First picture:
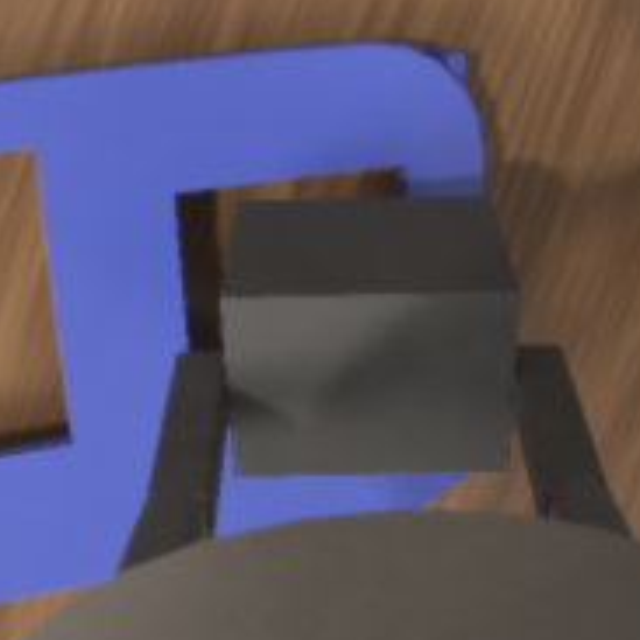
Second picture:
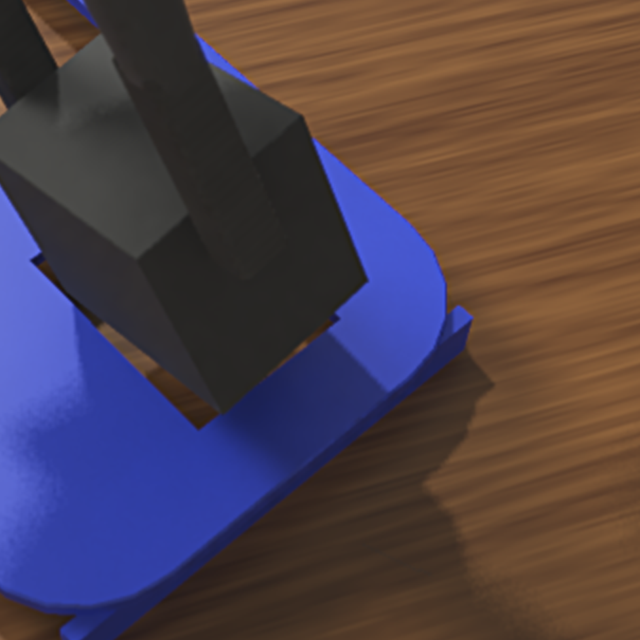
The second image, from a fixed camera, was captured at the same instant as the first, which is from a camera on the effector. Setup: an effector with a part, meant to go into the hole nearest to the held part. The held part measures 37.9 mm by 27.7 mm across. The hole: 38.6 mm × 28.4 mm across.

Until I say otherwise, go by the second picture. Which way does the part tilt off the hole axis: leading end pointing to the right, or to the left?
right
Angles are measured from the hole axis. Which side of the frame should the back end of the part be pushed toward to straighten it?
Right
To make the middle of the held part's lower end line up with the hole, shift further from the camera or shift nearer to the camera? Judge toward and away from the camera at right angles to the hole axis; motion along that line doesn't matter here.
further
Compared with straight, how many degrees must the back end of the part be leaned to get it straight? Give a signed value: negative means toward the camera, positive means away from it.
-10°
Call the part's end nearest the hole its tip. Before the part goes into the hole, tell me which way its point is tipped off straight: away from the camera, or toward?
Toward
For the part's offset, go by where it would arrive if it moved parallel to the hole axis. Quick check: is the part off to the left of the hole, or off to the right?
It's off to the right.
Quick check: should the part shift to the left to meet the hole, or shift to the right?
It should shift to the left.
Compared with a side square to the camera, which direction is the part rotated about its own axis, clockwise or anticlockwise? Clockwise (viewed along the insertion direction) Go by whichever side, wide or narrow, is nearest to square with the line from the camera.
anticlockwise
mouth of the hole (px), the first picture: x=298, y=264
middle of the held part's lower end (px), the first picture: x=364, y=280
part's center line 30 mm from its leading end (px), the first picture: x=370, y=380
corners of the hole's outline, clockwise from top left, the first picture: x=173, y=193, x=407, y=163, x=411, y=328, x=189, y=366
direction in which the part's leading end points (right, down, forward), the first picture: [0.00, -0.48, 0.88]
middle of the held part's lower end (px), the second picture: x=212, y=287
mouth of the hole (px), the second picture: x=184, y=289
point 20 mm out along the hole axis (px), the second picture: x=183, y=212
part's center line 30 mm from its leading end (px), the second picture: x=136, y=139
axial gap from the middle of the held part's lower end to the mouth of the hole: 10 mm
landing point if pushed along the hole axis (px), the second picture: x=211, y=324
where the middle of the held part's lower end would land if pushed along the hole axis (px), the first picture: x=341, y=263
